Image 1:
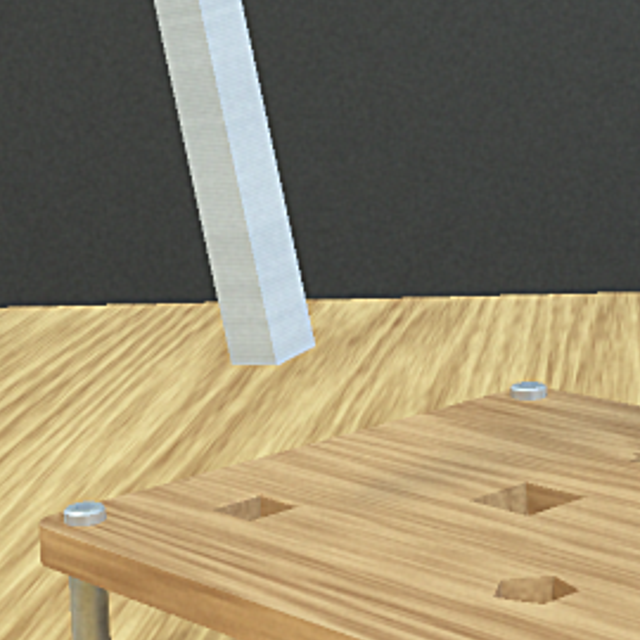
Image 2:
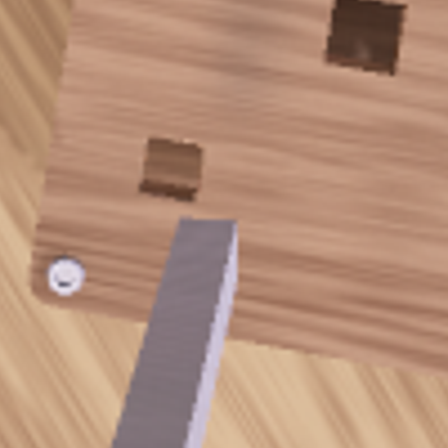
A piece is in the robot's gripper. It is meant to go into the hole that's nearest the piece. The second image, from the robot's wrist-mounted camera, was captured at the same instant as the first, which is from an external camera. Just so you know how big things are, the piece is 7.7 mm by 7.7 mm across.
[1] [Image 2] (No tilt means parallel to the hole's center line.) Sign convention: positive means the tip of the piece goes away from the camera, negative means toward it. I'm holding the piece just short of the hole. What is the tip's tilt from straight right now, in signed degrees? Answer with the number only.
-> -8
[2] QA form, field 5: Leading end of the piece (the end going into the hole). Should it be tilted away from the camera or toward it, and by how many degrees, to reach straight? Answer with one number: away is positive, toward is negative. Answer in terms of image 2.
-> 8°
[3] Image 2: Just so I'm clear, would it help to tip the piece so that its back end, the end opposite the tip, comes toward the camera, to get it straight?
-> Yes
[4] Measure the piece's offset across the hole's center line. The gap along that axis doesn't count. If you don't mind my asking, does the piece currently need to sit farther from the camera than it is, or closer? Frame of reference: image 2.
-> closer
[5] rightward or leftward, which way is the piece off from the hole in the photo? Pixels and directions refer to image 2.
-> rightward
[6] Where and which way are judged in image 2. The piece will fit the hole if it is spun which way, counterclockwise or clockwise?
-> clockwise
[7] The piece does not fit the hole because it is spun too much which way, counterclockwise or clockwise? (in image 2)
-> counterclockwise
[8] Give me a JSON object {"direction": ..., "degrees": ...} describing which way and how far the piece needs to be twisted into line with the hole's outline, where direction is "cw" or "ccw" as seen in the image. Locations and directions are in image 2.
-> {"direction": "cw", "degrees": 10}
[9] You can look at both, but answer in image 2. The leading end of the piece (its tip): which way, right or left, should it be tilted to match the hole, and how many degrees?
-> Left, 4°
